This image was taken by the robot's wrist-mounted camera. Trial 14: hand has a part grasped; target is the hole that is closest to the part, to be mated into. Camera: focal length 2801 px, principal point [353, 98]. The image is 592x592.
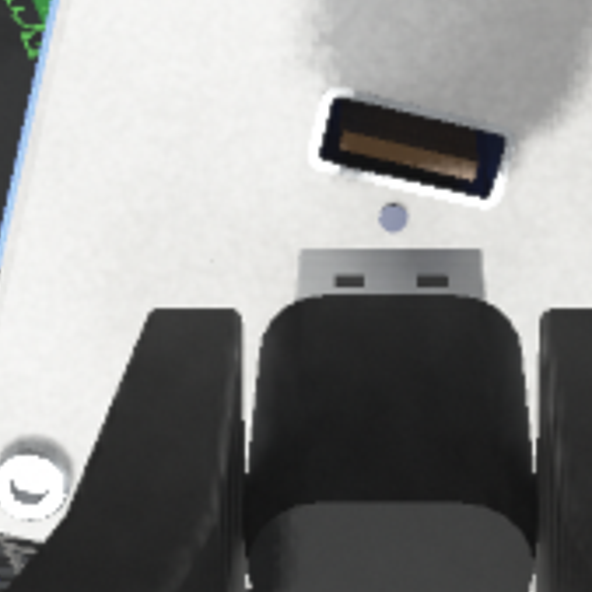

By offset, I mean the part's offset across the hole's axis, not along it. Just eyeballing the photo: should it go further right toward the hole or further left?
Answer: It should go further right.
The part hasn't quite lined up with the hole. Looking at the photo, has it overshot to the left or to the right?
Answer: It has overshot to the left.
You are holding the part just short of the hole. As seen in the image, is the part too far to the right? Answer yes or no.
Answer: No
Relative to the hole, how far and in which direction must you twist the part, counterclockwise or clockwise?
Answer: Twist it 14° clockwise.
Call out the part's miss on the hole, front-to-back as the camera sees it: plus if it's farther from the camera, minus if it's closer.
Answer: +4.6 mm
